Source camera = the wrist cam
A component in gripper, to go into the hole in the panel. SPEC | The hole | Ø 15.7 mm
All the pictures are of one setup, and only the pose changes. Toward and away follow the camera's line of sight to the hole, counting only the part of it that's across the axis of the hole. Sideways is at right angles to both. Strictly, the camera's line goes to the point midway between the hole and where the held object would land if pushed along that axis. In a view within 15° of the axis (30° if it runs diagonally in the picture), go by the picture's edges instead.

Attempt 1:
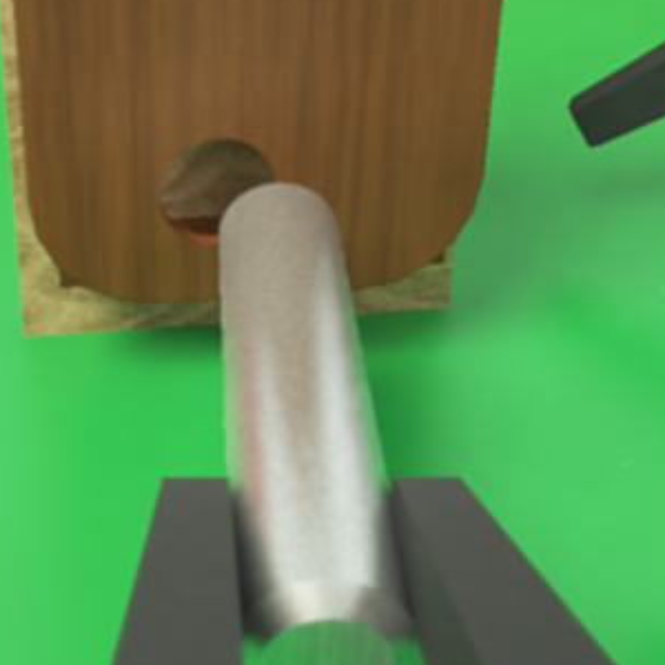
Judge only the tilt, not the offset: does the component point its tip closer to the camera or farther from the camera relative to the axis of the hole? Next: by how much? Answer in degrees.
0.8° closer

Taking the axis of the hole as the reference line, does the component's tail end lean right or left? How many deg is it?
7.3° left

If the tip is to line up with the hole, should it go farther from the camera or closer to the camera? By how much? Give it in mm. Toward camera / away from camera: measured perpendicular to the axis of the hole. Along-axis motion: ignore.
2.6 mm closer
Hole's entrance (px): (218, 192)

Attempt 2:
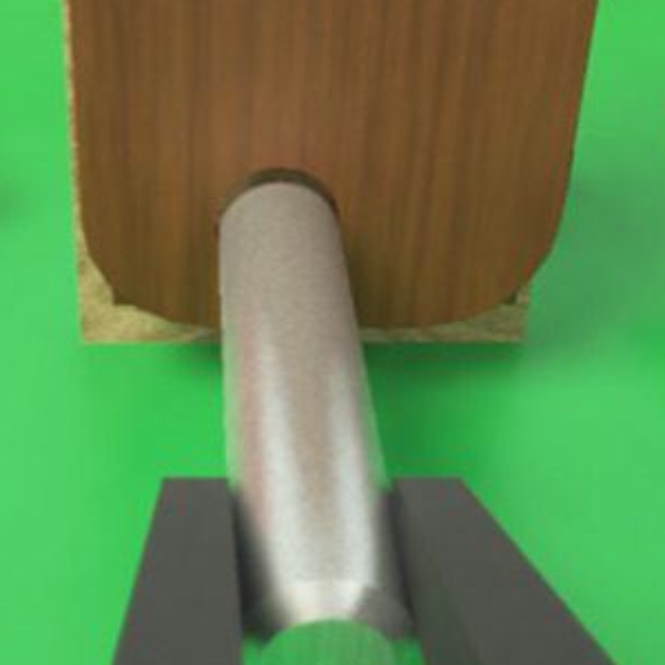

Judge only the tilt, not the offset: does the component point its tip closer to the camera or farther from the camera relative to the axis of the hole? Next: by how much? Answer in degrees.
0.0°

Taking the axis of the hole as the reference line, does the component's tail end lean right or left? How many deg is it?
0.0°

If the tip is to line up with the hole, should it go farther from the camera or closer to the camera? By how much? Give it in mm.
0.0 mm
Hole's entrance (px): (277, 222)

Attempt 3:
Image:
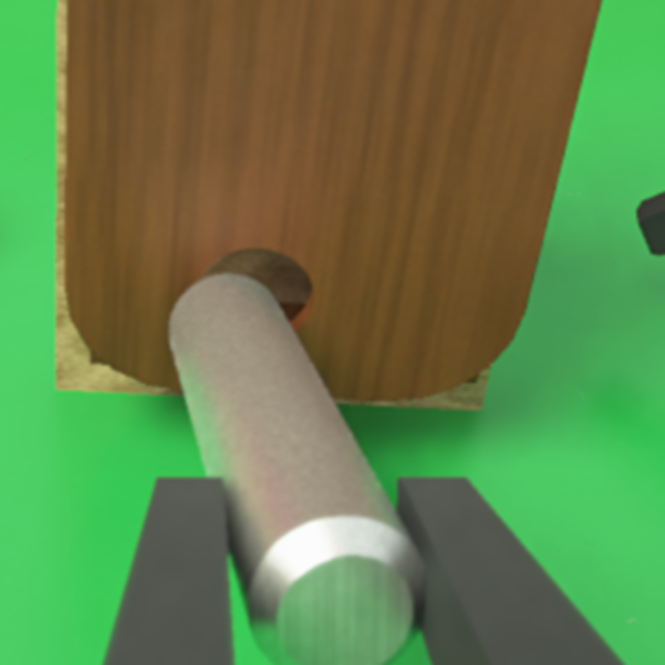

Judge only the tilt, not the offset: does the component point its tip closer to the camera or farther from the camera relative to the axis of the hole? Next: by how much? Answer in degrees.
16.7° farther

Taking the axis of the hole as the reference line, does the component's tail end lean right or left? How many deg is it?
7.8° right

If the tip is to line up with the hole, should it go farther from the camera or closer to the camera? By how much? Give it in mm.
1.5 mm closer
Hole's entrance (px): (253, 298)

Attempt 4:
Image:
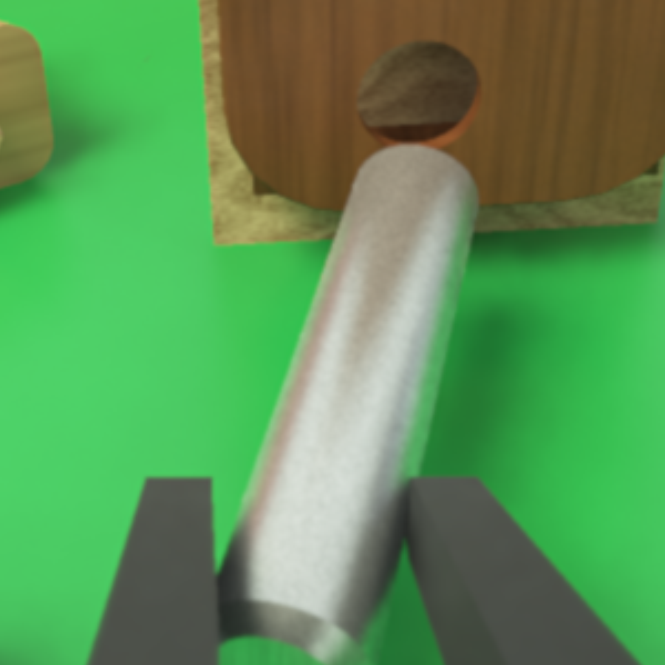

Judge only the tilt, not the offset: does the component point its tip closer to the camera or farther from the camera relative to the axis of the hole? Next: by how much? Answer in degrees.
1.6° closer

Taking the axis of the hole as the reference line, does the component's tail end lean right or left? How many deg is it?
19.7° left

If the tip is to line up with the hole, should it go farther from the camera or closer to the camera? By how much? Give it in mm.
4.9 mm closer
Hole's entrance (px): (419, 98)

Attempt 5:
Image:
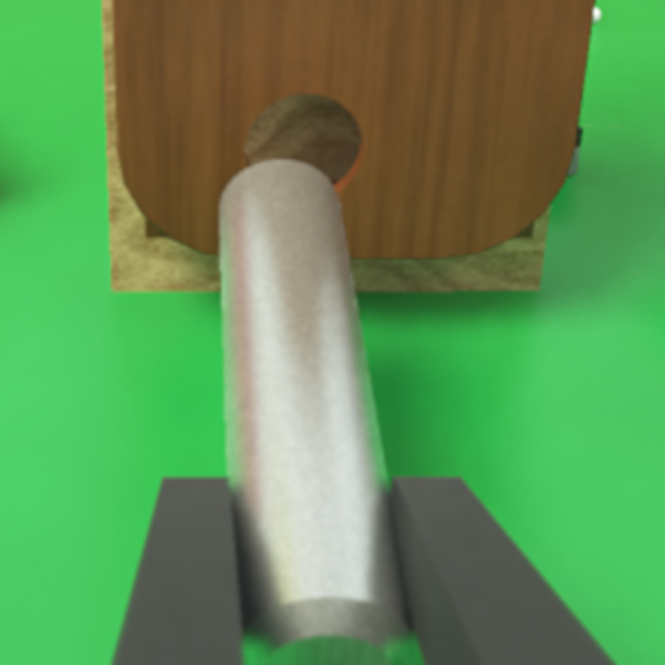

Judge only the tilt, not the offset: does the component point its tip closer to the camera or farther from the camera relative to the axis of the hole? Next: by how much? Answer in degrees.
9.1° closer

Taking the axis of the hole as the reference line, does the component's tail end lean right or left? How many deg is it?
1.7° left

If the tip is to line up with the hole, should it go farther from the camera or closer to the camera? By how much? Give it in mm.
0.8 mm closer
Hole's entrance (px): (304, 149)

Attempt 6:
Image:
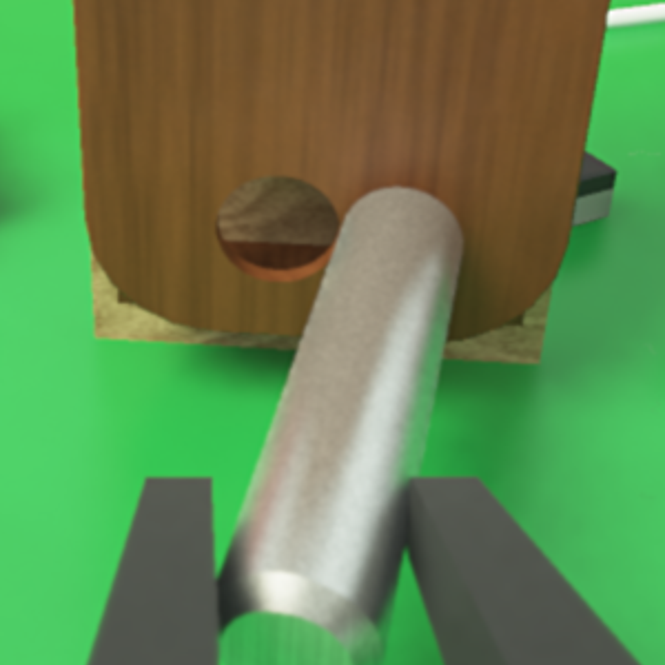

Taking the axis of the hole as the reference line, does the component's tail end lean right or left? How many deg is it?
10.5° left

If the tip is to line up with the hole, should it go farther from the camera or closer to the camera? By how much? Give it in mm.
0.4 mm farther
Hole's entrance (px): (277, 230)
